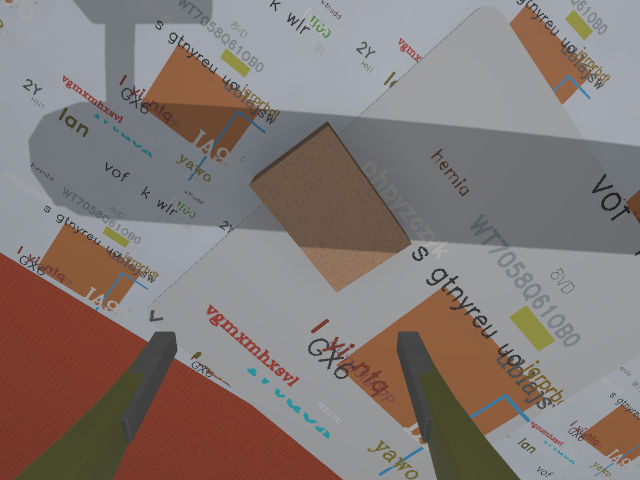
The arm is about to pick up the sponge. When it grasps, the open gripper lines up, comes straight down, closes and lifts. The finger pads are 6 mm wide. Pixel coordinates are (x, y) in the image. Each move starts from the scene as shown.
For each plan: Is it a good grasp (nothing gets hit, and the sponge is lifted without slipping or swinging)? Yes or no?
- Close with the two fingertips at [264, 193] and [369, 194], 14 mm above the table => No
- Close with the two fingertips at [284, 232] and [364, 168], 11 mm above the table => Yes
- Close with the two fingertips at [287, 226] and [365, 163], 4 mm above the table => Yes
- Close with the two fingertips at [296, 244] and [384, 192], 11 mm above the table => Yes
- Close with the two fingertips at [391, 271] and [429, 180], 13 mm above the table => No
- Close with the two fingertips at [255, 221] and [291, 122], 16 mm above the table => No
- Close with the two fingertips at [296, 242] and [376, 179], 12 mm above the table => Yes
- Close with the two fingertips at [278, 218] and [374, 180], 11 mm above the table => Yes
